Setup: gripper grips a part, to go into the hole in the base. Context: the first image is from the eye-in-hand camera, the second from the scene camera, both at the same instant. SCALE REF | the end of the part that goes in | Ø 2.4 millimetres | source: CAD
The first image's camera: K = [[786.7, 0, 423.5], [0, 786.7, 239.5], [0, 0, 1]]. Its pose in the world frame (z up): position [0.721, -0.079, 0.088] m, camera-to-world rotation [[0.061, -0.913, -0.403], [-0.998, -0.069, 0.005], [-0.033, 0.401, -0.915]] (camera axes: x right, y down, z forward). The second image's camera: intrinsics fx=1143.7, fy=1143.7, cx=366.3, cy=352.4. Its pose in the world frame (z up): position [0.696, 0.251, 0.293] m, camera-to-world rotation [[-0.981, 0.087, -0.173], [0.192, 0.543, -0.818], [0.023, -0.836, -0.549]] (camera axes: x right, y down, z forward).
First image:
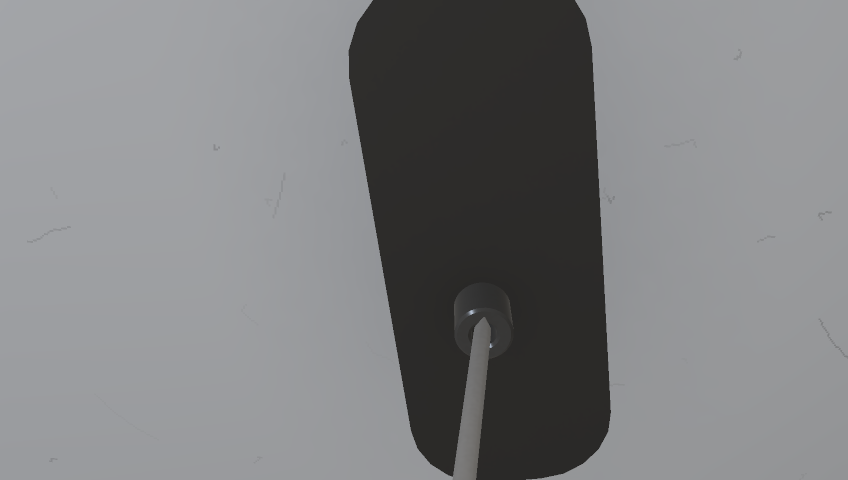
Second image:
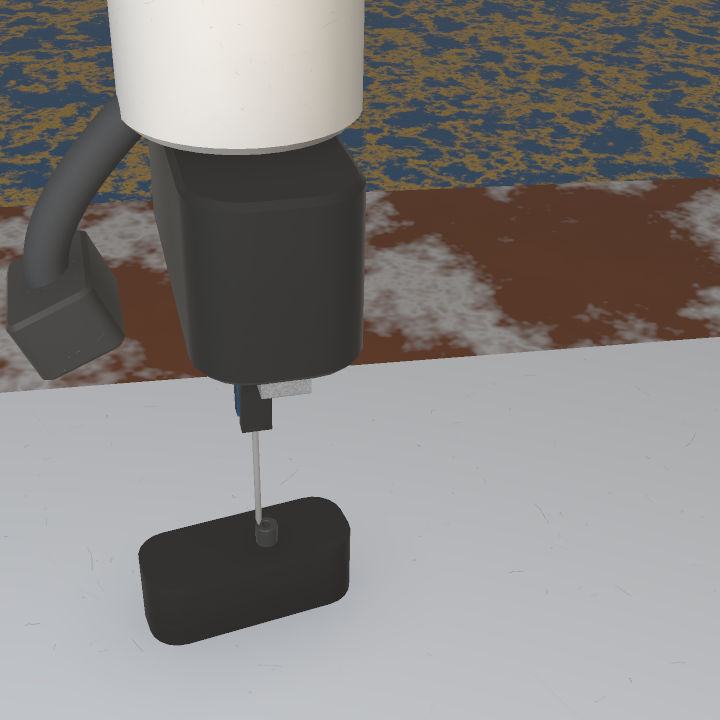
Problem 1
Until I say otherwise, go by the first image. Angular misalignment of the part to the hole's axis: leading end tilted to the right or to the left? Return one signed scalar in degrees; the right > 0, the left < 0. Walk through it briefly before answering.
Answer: Leading end at [484, 318]
30 mm back along its center line: [467, 450]
If it were straight, that would be at [494, 455]
The difference has a component of 26.1 px to the left
At about 9.29 px/mm, that's 26.1 / 9.29 = 2.8 mm
Its back end leans asin(2.8 / 30) = 5° that way, so its leading end points to the right
=> 5
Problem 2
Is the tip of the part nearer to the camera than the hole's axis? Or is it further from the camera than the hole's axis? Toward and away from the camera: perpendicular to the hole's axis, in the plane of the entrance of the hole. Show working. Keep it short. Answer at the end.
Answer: The first image: leading end at [484, 318], hole at [484, 335]
The second image: leading end at [258, 524], hole at [266, 523]
Let g be the gap along the axis, d the offset away from the first image's camera, and s the offset to the right in the first image
s ≈ 0.2 mm
In the first image it looks -2.4 mm out along the axis: 0.51 g + 0.86 d = -2.4
In the second image it looks -0.2 mm out along the axis: 0.75 g + 0.17 d + 0.64 s = -0.2
Solving: g = 0.2 mm, d = -2.9 mm
=> nearer
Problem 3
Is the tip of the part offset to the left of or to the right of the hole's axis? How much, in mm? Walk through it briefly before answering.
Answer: Leading end at [484, 318], hole at [484, 335]
Gap along the axis ≈ 0.2 mm
Pushed straight in, it lands at [484, 317]
Its miss has a component of 1.3 px to the right
Scale that way ≈ 6.98 px/mm
Offset = 1.3 / 6.98 = 0.2 mm
=> 0.2 mm right
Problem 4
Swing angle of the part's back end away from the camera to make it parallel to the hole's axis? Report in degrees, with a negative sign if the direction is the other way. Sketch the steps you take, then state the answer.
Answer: If it were straight, the part would be seen about 29° from end-on
It's seen about 28° from end-on
Its back end leans 29 - 28 = 1° nearer to the camera, so its leading end points further from the camera
=> 1
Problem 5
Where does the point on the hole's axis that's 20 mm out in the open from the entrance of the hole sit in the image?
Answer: [490, 419]
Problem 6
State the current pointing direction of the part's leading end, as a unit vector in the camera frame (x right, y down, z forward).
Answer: [0.13, -0.38, 0.91]
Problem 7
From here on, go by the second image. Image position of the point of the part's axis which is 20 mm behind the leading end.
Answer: [257, 488]
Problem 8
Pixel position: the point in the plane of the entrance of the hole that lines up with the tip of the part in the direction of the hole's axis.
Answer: [258, 525]
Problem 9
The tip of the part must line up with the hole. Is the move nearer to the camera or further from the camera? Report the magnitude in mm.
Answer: 0.5 mm further
